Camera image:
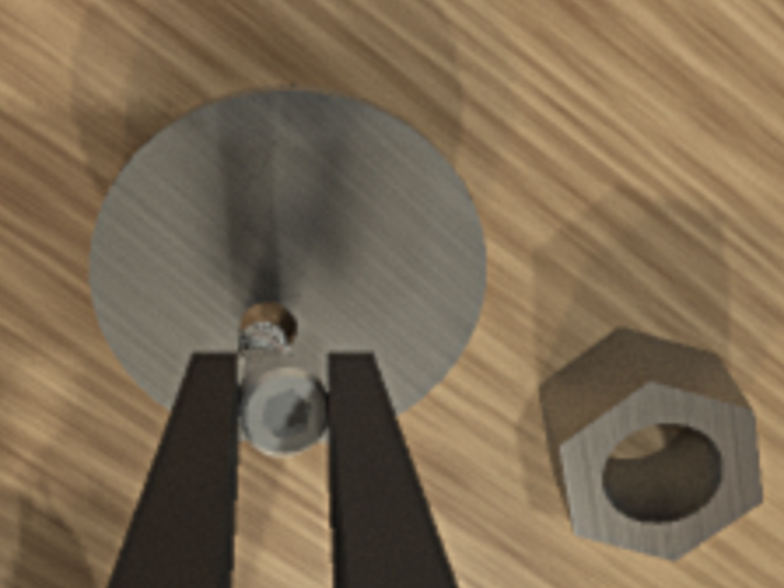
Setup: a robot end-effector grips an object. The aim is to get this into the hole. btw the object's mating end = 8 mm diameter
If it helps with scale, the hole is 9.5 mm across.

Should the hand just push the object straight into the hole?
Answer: No. Tilt the object's rear end 7.6 degrees left and 13.9 degrees away from the camera, pivoting on its leading end. Shift the object 1 mm right and 2 mm toward the camera. Then guide it straight in.
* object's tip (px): (260, 345)
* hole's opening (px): (268, 328)
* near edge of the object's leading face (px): (260, 321)
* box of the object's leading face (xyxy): [237, 321, 284, 368]
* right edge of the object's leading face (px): (284, 344)
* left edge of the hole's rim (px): (238, 328)
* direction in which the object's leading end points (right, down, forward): [-0.14, -0.08, 0.99]
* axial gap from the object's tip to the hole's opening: 2 mm
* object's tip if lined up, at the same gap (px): (268, 336)
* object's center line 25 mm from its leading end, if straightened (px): (257, 446)
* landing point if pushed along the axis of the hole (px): (261, 337)
